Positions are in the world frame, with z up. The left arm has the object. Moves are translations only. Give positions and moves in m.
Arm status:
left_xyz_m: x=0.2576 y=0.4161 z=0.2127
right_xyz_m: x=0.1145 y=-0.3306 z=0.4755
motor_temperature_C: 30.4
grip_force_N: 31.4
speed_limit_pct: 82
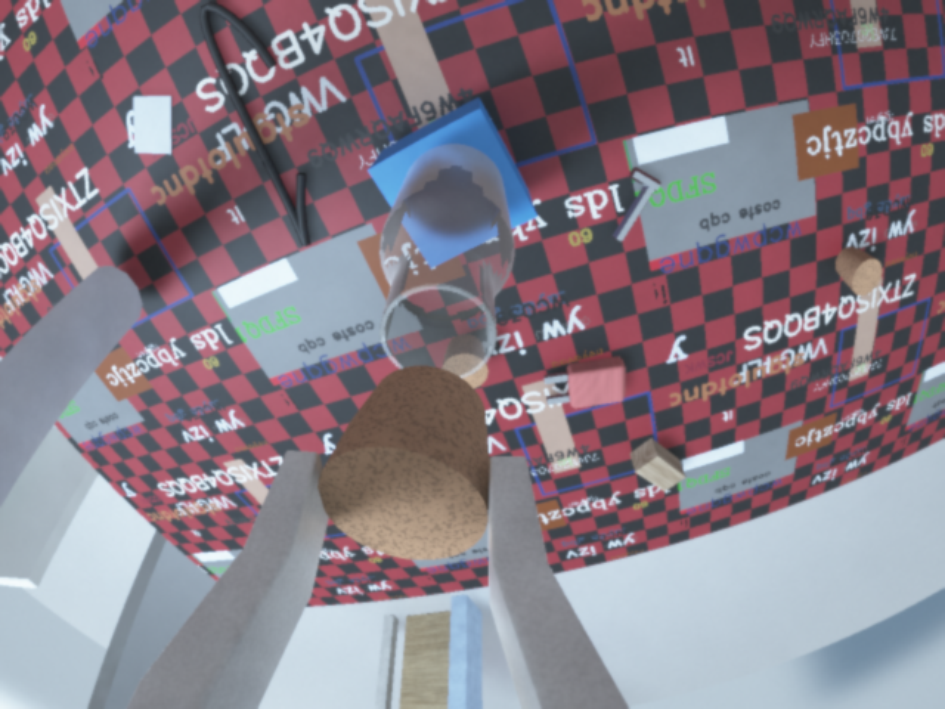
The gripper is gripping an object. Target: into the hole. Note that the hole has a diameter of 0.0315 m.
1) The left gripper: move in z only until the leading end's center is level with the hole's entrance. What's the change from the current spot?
x=0.0000 y=0.0000 z=-0.0367

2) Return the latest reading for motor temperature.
30.4 C

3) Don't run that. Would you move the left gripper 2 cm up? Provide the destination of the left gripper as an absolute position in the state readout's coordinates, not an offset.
x=0.2576 y=0.4161 z=0.2327
